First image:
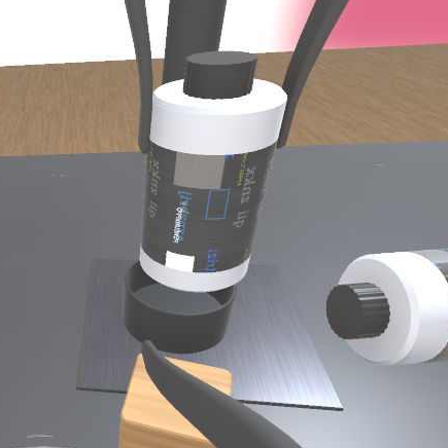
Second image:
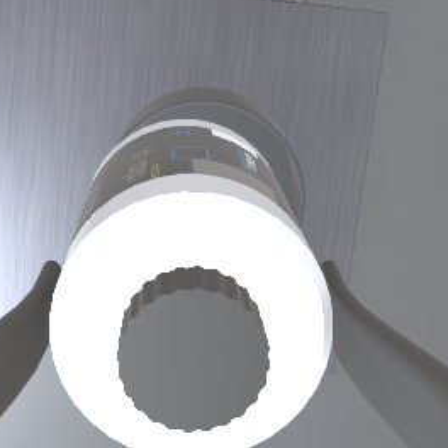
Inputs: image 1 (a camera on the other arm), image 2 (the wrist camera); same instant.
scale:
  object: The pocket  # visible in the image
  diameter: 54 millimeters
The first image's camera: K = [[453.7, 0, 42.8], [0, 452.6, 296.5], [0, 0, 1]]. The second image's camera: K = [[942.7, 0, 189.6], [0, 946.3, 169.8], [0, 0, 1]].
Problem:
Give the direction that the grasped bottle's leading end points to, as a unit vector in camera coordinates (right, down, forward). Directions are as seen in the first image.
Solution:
[0.08, 0.79, 0.61]
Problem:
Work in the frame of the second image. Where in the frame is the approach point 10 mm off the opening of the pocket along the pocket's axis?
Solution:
(204, 210)
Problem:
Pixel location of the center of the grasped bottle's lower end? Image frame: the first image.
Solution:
(191, 263)
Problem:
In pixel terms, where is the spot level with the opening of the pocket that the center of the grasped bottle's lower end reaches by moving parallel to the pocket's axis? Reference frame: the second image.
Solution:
(184, 205)
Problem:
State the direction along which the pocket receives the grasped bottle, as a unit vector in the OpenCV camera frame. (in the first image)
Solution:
[0.06, 0.79, 0.61]
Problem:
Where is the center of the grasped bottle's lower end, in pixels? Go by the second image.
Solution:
(184, 214)
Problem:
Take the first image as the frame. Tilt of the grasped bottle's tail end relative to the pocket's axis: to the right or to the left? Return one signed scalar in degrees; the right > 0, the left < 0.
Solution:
-1
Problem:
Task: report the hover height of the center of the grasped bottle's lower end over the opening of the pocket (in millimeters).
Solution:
10 mm
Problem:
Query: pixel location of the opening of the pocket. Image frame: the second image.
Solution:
(203, 200)
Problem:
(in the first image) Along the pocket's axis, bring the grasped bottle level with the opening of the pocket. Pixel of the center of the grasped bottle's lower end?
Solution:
(188, 279)
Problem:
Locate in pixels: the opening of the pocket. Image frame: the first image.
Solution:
(179, 280)
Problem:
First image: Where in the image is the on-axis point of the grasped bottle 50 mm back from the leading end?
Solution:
(205, 170)
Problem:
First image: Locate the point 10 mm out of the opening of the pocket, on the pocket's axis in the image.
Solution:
(181, 264)
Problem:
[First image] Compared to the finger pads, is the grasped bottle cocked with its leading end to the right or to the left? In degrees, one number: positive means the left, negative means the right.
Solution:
-1
